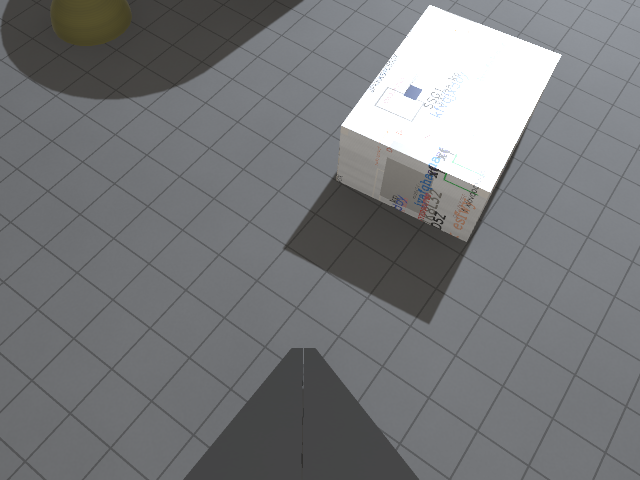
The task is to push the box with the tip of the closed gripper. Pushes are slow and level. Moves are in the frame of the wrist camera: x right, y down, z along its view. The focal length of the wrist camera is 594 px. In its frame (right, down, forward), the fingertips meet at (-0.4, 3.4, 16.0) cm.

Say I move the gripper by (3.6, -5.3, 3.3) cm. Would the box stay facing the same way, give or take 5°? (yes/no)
yes
